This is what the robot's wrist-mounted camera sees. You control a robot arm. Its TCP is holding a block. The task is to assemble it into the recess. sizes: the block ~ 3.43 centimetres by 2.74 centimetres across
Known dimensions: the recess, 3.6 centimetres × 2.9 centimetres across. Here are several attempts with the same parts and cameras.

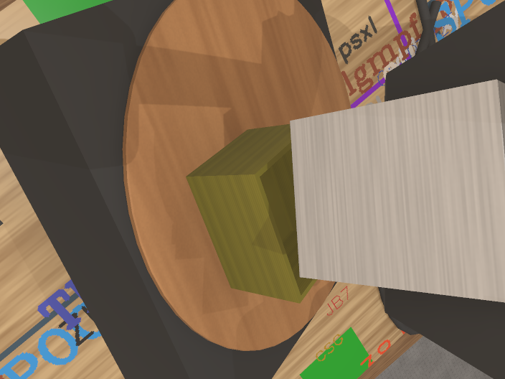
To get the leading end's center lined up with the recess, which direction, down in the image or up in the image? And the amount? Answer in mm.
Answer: Down, 3 mm
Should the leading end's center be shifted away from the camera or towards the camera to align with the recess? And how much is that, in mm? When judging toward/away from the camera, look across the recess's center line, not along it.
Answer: Away, 10 mm
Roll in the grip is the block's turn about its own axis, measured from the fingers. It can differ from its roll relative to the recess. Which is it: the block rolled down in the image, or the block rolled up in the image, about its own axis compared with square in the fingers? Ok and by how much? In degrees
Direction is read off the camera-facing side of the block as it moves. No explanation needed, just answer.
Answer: Down, 4°
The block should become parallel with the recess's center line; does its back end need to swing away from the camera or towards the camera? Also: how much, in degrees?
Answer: Away, 2°
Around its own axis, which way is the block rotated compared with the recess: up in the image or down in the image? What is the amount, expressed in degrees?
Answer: Up, 29°
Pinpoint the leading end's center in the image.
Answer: [327, 196]
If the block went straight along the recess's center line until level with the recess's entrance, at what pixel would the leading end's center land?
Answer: [287, 195]

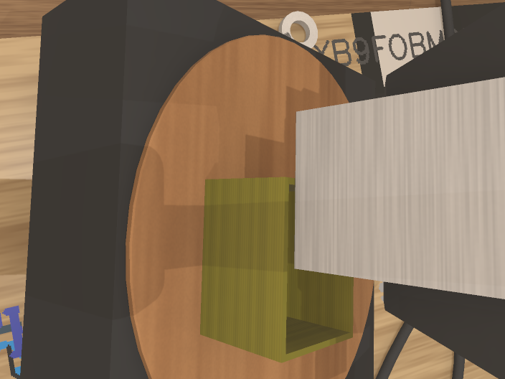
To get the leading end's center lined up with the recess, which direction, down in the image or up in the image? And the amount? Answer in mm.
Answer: Down, 17 mm
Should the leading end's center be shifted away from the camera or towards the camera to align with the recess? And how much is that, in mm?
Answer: 0 mm
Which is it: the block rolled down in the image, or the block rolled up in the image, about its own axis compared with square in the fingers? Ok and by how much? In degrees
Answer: 0°
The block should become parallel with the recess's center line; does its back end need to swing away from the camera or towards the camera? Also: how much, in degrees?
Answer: 0°
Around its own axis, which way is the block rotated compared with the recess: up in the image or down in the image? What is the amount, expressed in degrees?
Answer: 0°
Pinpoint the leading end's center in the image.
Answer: [326, 192]
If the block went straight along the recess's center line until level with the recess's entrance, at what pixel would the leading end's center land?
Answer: [325, 192]

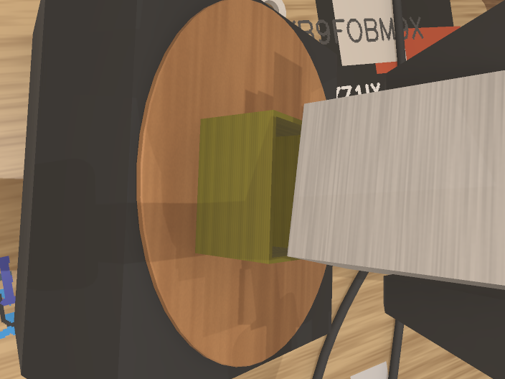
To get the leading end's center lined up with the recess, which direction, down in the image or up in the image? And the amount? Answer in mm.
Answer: 0 mm
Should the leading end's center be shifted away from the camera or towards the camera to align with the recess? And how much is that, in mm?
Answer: Away, 12 mm
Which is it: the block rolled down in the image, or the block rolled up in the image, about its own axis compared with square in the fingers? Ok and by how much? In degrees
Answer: Up, 9°
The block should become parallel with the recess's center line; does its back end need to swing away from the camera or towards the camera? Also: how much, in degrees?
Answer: Away, 6°
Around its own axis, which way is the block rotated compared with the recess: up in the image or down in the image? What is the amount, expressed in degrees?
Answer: Up, 9°
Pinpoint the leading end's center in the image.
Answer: [326, 190]
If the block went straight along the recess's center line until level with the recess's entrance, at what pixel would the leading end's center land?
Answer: [279, 190]

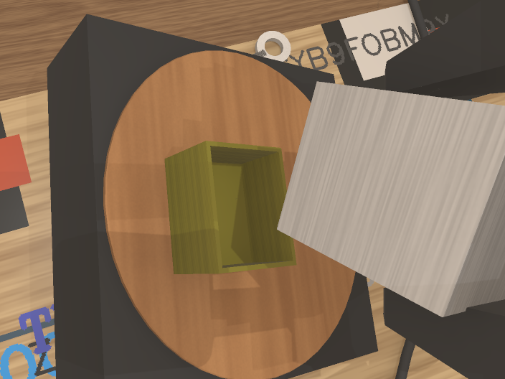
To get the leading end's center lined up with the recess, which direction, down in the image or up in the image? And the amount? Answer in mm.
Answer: Down, 6 mm
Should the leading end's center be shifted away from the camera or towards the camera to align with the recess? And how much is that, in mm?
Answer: Away, 3 mm
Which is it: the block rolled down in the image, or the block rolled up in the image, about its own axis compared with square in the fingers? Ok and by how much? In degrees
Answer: Down, 1°
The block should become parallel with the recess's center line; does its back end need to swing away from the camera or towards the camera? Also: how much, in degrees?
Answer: Away, 4°
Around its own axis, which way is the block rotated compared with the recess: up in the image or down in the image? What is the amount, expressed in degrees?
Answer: Up, 1°
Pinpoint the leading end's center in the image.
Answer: [333, 162]
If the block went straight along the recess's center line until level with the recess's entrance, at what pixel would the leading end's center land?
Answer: [240, 186]

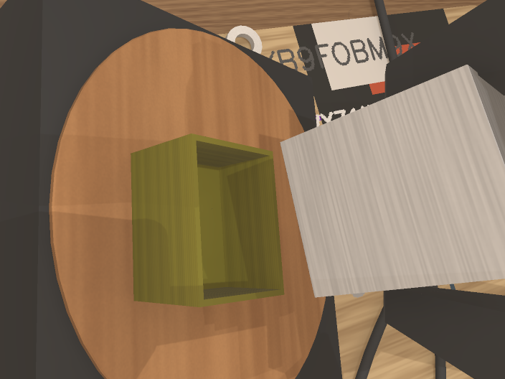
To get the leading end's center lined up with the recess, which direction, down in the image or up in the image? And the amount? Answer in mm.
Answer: Up, 2 mm
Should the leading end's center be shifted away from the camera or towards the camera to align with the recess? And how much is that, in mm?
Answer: Towards, 12 mm
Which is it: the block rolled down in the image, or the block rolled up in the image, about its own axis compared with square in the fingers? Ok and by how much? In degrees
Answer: 0°
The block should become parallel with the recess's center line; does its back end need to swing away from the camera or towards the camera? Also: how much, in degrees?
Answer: 0°
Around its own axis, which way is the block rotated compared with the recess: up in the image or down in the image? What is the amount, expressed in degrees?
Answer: Down, 1°
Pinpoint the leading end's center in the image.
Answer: [328, 216]
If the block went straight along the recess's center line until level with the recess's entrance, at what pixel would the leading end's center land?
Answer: [270, 222]
